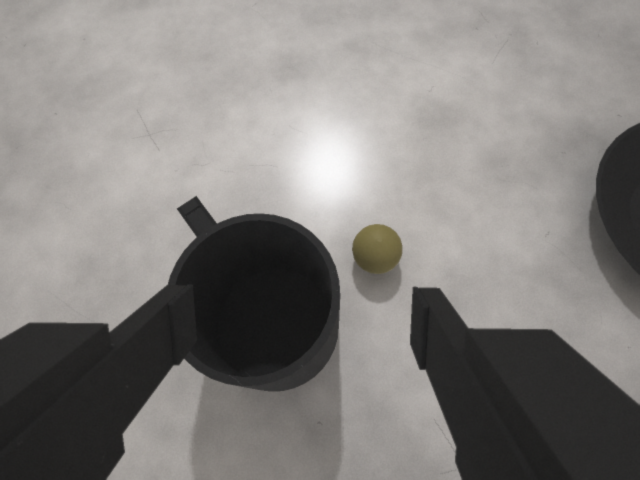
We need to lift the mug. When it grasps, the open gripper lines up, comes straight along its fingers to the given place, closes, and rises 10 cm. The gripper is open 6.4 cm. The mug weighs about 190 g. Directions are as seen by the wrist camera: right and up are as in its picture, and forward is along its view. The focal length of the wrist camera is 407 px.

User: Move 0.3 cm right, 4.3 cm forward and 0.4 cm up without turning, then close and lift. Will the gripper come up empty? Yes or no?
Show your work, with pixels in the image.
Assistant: Open fingertips: (234, 283) and (393, 284)
Their height above the table: 9.1 cm
Way in: clear.
Between the pads: nothing. They close 0.9 cm short of it.
Answer: Yes

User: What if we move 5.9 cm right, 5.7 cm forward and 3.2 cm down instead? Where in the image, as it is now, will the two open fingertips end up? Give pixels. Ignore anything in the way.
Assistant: (369, 362) and (517, 364)
